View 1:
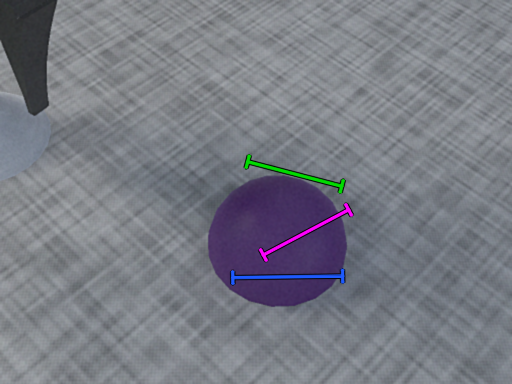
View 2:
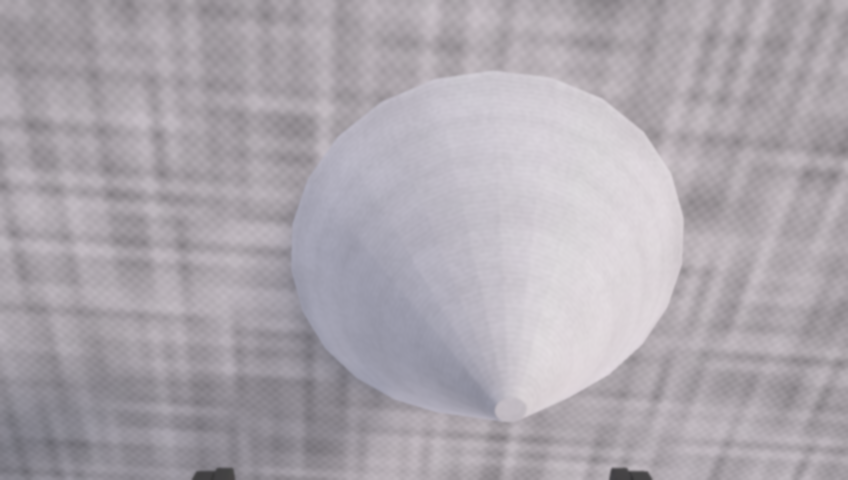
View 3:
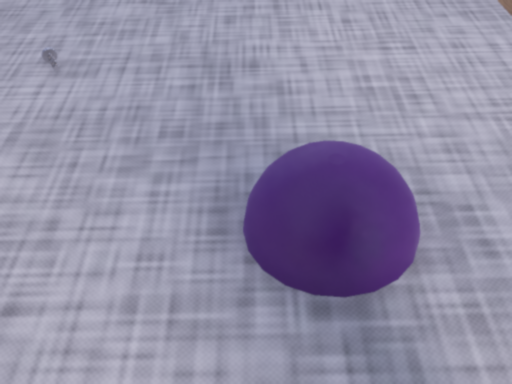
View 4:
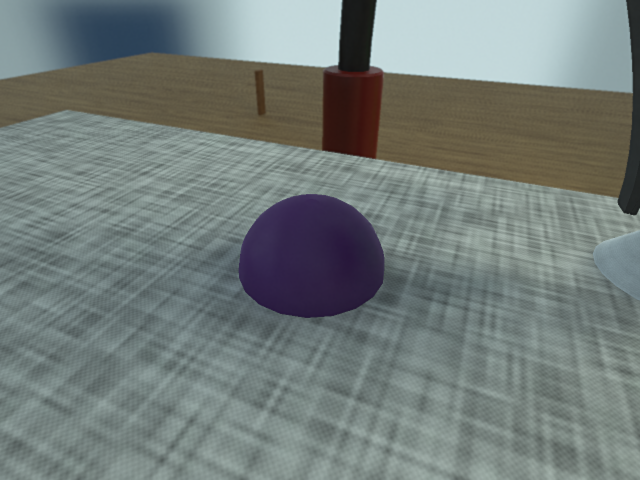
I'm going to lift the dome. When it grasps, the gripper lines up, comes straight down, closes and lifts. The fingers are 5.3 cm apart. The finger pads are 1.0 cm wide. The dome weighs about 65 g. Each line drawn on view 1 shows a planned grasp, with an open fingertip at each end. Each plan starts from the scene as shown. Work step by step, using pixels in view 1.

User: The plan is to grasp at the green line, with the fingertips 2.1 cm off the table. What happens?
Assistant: Open fingertips: (247, 161) and (341, 186)
Way in: clear.
The fingers overlap it by 0.4 cm from their tips.
They only catch its edge, so the first finger pushes it aside.
Answer: A finger catches its edge, and pushes it aside.

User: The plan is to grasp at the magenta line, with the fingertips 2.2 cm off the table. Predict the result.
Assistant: Open fingertips: (263, 254) and (348, 209)
Way in: a finger hits the dome at (258, 238).
Answer: A finger hits the dome on the way in.
